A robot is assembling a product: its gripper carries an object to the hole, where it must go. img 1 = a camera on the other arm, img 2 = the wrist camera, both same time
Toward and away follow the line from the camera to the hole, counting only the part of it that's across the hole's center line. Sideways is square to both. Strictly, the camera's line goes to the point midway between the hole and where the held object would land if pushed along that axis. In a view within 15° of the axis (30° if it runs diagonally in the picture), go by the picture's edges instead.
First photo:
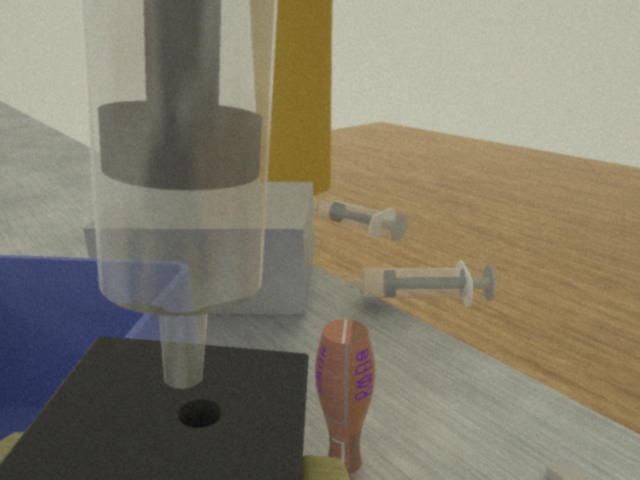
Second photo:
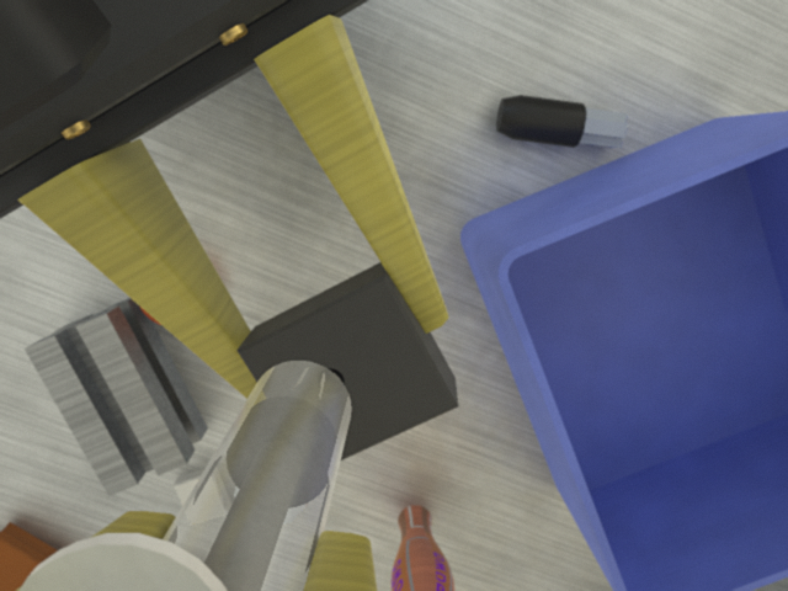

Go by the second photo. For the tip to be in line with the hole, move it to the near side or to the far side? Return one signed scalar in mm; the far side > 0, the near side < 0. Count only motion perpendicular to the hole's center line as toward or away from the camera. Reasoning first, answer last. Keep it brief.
The second photo: tip at (313, 376), hole at (330, 381)
The first photo: tip at (183, 377), hole at (200, 413)
Let g be the gap along the axis, d the offset away from the second photo's camera, and s the offset to the right in the second photo
s ≈ -3.6 mm
In the second photo it looks 0.2 mm out along the axis: 0.43 g + 0.9 d + 0.03 s = 0.2
In the first photo it looks 4.4 mm out along the axis: 0.78 g + 0.31 d + 0.55 s = 4.4
Solving: g = 9.9 mm, d = -4.4 mm
Answer: 4.4

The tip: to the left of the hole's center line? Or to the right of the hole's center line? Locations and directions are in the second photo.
Left

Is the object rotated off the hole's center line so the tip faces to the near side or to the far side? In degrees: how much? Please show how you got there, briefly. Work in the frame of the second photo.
If it were straight, the object would be seen about 25° from end-on
It's seen about 25° from end-on
Its back end leans 25 - 25 = 0°
Answer: 0°
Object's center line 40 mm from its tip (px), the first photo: (182, 32)
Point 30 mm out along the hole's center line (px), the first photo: (202, 210)
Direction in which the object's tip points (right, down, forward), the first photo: [-0.09, 0.93, 0.36]
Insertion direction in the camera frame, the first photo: [-0.09, 0.93, 0.35]
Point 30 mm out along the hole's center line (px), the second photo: (306, 452)
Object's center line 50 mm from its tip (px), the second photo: (248, 535)
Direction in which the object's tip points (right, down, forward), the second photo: [0.05, -0.28, 0.96]
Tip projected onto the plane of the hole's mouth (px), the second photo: (321, 358)
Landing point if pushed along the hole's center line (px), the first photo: (183, 440)
